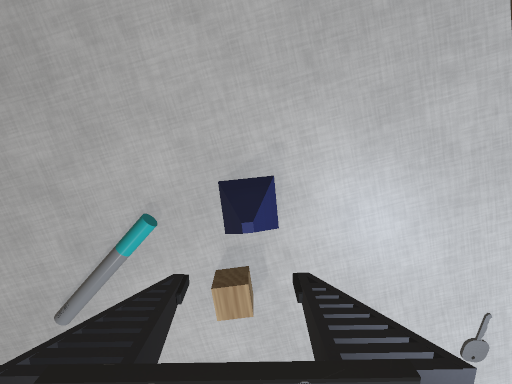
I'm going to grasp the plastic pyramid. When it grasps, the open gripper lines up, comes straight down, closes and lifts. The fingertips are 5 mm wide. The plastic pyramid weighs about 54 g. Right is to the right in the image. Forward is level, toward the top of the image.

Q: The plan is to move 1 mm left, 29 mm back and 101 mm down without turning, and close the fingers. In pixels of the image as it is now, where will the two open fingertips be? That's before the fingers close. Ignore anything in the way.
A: [216, 244] and [273, 243]

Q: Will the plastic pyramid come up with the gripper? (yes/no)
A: no

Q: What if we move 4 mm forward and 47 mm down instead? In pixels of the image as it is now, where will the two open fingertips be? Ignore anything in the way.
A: [205, 230] and [282, 229]

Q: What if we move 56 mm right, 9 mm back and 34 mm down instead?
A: [301, 260] and [382, 259]

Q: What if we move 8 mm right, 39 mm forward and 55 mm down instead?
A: [218, 171] and [295, 170]

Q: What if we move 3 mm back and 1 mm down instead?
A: [190, 283] and [292, 281]
